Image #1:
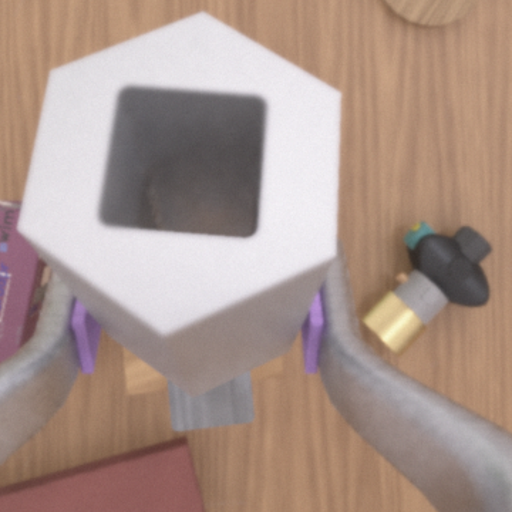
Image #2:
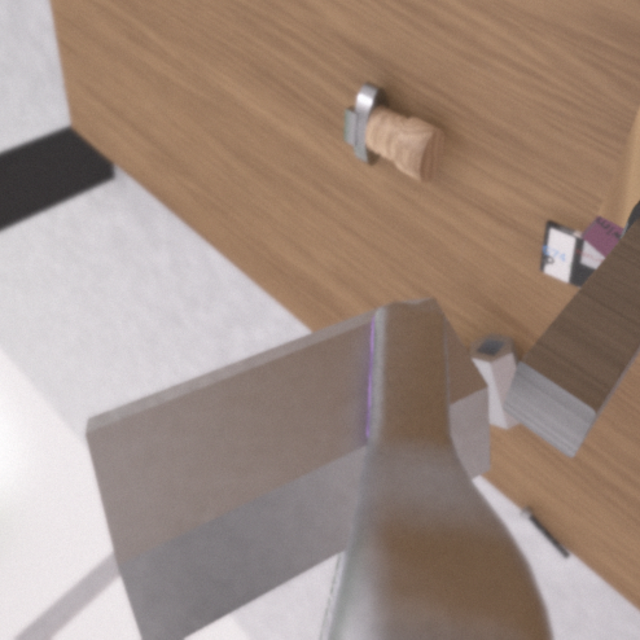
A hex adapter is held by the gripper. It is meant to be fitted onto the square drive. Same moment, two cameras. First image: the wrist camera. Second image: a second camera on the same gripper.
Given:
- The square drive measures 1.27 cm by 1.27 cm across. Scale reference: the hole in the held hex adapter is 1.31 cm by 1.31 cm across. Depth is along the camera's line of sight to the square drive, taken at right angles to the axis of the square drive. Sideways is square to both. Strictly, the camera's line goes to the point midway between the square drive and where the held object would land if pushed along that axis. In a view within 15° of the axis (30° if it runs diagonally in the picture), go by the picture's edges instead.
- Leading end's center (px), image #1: [204, 292]
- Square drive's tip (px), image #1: [209, 385]
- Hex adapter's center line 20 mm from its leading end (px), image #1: [198, 252]
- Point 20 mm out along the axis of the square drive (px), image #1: [215, 427]
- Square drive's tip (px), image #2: [546, 410]
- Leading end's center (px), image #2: [439, 378]
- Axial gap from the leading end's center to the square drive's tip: 6.8 mm
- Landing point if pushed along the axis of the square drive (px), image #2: [464, 352]
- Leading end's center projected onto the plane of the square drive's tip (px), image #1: [202, 286]
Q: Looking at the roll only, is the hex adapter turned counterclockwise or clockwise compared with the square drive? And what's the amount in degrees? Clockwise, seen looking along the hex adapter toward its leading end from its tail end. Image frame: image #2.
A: 11.2 degrees clockwise
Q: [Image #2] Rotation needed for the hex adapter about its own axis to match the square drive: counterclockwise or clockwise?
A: Counterclockwise
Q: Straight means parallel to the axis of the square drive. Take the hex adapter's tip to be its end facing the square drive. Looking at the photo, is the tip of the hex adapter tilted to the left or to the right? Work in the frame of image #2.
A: To the right.
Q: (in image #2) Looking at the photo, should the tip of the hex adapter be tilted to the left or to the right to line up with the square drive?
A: To the left.
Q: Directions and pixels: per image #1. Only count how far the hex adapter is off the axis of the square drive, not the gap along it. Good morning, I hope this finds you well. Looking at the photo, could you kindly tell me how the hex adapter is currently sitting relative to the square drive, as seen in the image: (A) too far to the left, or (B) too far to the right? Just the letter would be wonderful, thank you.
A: A
